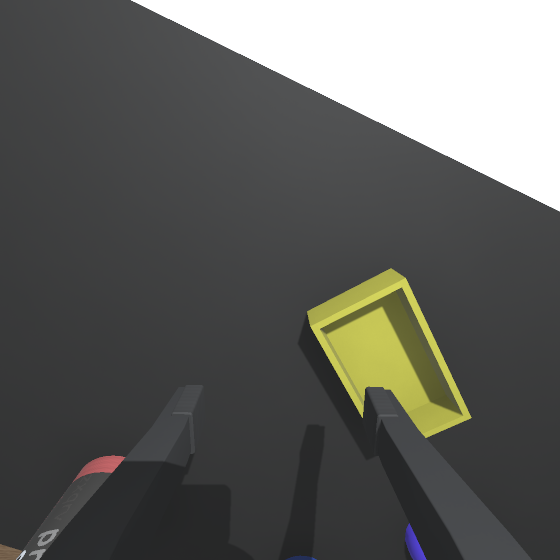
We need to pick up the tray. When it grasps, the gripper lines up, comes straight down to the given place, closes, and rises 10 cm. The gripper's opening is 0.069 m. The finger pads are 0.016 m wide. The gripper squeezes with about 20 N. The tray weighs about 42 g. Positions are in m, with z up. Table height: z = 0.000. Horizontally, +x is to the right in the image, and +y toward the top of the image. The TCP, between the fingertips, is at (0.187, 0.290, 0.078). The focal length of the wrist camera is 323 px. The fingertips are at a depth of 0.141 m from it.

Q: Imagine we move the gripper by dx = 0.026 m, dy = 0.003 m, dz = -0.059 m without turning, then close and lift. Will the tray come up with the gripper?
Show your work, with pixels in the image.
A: Open fingertips: (270, 339) and (383, 340)
Their height above the table: 0.019 m
Way in: clear.
The fingers overlap it by 0.006 m from their tips.
Width at the pads: 0.012 m
Once gripped, the pads press on it head-on.
Weight: about 42 g
Center of mass: (385, 360), 0.047 m horizontally from the middle of where it's gripped
The pads can hold that.
Answer: Yes

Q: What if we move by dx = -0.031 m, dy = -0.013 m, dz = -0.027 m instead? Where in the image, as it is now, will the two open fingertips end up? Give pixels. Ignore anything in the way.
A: (160, 392) and (291, 394)

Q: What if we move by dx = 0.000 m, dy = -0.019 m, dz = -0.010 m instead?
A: (212, 423) and (355, 425)
